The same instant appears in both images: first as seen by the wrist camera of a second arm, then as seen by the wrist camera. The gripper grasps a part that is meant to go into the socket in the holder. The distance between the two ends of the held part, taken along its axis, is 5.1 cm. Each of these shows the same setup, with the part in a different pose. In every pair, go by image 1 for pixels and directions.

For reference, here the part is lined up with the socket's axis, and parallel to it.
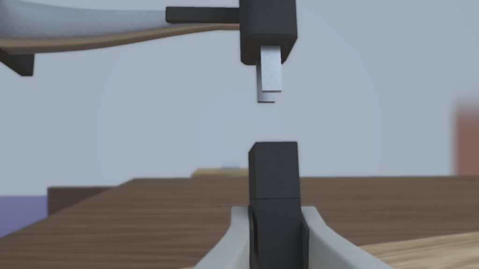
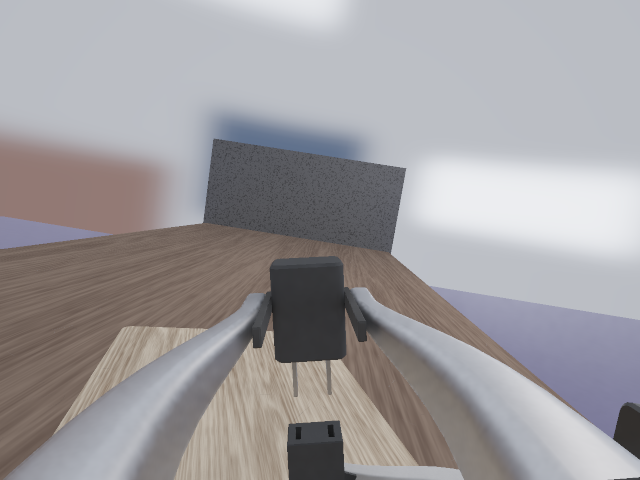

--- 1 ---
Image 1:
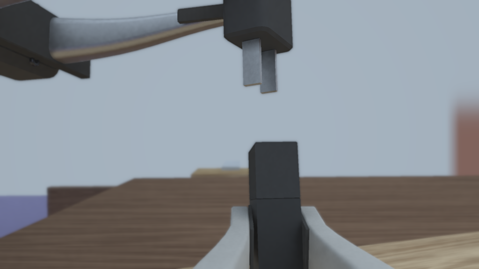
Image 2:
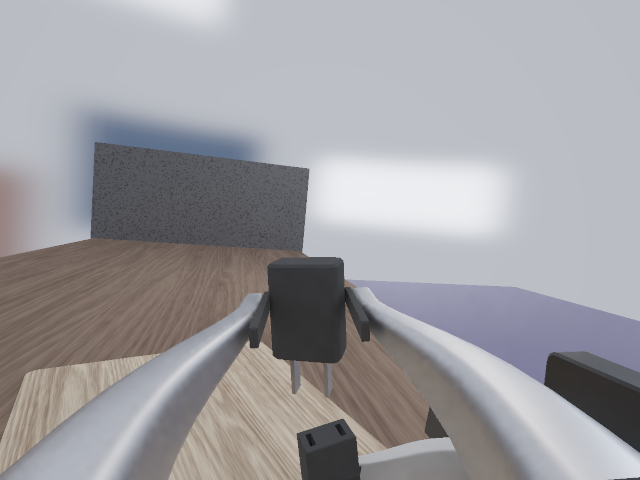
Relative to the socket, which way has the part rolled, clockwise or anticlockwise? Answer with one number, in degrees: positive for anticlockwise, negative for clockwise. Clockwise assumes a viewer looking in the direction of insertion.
-34
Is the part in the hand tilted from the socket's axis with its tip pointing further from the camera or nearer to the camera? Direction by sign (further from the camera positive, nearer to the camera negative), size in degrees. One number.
+3
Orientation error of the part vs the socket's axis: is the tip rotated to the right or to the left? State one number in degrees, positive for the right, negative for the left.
0
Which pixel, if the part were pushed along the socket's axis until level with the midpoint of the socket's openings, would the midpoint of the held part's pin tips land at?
(263, 148)
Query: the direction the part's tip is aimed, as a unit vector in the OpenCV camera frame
[0.02, 0.99, -0.13]
